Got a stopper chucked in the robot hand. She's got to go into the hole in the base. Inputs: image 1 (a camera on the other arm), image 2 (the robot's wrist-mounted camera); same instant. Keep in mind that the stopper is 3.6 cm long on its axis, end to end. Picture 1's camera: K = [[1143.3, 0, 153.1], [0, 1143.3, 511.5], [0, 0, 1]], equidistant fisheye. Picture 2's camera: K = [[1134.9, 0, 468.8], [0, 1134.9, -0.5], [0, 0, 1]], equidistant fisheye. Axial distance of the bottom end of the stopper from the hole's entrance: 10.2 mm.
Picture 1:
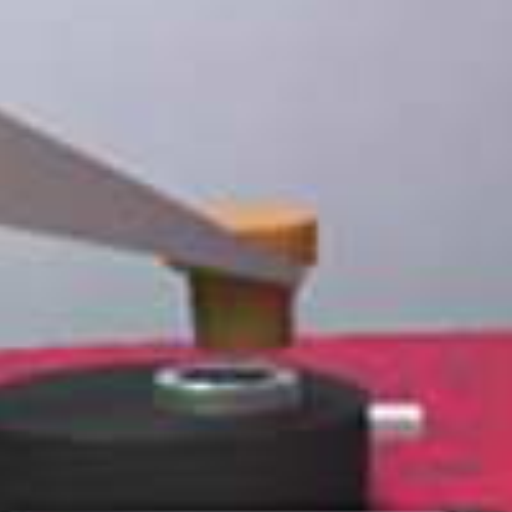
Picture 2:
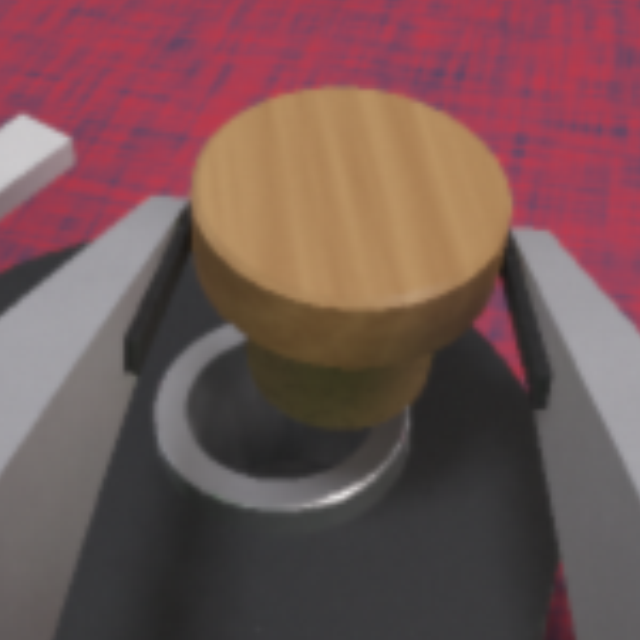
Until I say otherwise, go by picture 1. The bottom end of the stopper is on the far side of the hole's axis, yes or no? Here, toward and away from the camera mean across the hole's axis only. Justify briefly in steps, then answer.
Picture 1: leading end at [243, 344], hole at [225, 375]
Picture 2: leading end at [338, 355], hole at [281, 404]
Let g be the gap along the axis, d the offset away from picture 1's camera, and s the offset to the right in picture 1
s ≈ 5.2 mm
In picture 1 it looks 8.6 mm out along the axis: 0.98 g + 0.18 d = 8.6
In picture 2 it looks 9.3 mm across the axis (right is positive): -0.83 d + 0.56 s = 9.3
Solving: g = 10.2 mm, d = -7.7 mm
Answer: No

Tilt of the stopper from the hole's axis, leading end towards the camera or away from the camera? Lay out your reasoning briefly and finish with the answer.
If it were straight, the stopper would be seen about 81° from end-on
It's seen about 76° from end-on
Its tail end leans 81 - 76 = 5° towards the camera, so its leading end points away from the camera
Answer: Away

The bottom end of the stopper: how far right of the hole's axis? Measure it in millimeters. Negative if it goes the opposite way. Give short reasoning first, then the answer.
Leading end at [243, 344], hole at [225, 375]
Gap along the axis ≈ 10.2 mm
Pushed straight in, it lands at [243, 380]
Its miss has a component of 18.2 px right
Scale that way ≈ 3.53 px/mm
Offset = 18.2 / 3.53 = 5.2 mm
Answer: 5.2
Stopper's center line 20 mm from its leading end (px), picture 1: [241, 273]
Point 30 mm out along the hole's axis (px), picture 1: [224, 270]
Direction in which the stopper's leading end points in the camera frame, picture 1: [0.05, 0.92, 0.38]
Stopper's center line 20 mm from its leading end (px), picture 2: [345, 266]
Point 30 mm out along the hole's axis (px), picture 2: [267, 266]
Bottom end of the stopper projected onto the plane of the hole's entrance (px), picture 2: [340, 398]

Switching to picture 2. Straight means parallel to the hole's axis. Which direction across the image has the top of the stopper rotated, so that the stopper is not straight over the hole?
Right

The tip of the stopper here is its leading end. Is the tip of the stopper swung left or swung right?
It's swung left.

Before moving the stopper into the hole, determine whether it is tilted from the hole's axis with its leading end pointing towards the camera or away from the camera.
Away

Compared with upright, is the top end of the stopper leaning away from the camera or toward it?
toward
